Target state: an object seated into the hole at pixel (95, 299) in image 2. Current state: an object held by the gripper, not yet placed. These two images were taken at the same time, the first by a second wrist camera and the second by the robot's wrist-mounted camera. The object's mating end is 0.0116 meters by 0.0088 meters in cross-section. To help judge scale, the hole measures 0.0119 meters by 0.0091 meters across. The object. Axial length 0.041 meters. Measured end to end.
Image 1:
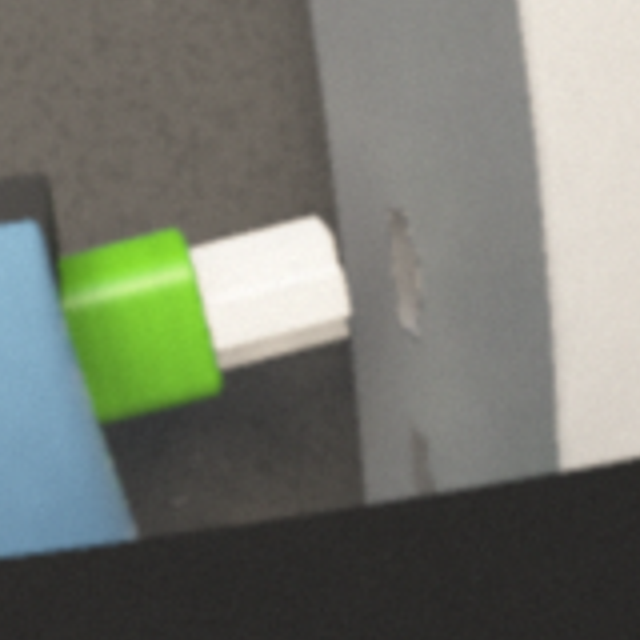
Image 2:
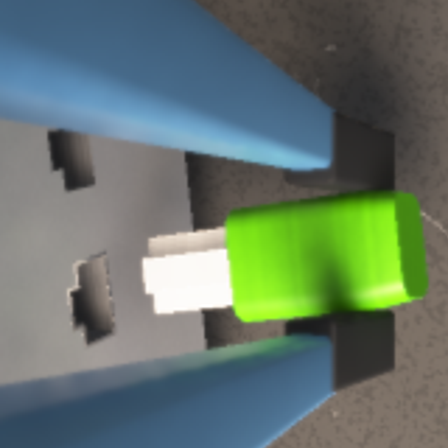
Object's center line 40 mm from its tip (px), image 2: (402, 246)
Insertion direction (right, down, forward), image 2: [-0.95, 0.00, 0.32]

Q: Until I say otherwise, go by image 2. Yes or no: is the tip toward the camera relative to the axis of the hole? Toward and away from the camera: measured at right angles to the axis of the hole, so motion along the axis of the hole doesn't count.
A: No

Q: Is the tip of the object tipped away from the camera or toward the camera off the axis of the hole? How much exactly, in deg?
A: Away, 2°

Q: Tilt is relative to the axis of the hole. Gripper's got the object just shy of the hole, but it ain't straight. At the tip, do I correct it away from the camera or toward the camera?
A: Toward
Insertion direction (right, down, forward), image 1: [0.99, -0.14, -0.06]

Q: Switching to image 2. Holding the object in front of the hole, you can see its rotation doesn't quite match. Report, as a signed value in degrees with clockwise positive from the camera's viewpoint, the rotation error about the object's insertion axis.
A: +12 degrees

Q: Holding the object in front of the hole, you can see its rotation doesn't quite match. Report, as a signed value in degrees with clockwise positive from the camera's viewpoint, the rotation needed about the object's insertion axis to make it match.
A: -12 degrees
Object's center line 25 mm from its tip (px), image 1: (112, 332)
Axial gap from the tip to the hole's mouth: 5.1 mm
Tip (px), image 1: (333, 275)
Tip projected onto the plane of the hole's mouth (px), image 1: (378, 269)
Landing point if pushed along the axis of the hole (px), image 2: (135, 275)
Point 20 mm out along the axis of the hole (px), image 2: (215, 301)
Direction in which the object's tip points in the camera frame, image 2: [-0.93, 0.11, 0.34]
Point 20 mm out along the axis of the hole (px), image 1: (208, 299)
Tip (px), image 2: (163, 275)

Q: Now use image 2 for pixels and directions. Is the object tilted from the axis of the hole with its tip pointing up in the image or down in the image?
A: Down
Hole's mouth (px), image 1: (403, 272)

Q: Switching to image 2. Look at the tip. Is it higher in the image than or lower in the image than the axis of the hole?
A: Higher

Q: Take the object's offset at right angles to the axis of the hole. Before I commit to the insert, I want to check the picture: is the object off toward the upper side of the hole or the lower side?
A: It's off toward the upper side in the picture.
